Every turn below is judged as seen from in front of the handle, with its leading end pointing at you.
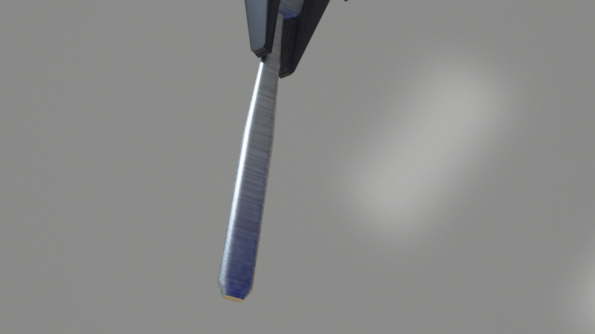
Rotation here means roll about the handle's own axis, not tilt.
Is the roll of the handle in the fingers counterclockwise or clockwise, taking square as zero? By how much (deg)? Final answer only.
counterclockwise, 30°
